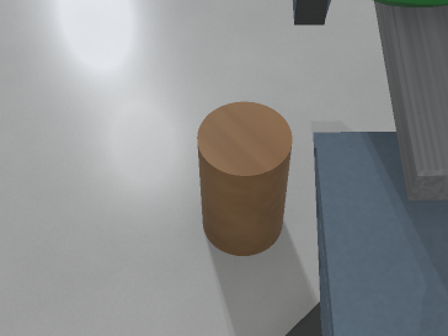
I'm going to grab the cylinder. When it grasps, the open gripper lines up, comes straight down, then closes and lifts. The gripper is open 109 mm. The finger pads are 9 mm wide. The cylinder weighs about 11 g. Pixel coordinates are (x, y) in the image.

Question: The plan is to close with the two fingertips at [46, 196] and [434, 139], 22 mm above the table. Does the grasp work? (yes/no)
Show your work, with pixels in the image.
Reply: Way in: clear.
The fingers overlap it by 17 mm from their tips.
Width at the pads: 23 mm
Once gripped, the pads press on it head-on.
Weight: about 11 g
Center of mass: [243, 183], 4 mm horizontally from the middle of where it's gripped
The pads can hold that.
Answer: yes
